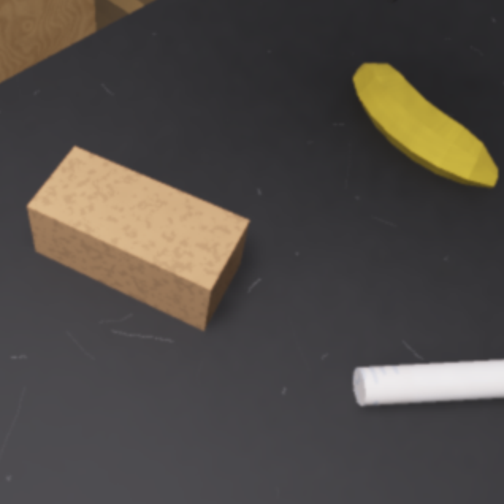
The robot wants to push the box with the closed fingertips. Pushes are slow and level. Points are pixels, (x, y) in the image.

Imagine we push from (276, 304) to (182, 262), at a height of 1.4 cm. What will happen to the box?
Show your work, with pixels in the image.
In the image, it goes mostly left.
The center of mass is at (137, 236). Projected to the push's height, it's at (137, 242).
The push's line passes through the center of mass.
Pushing left, through the center of mass, slides it with almost no turn.
Answer: It slides along with almost no turn.
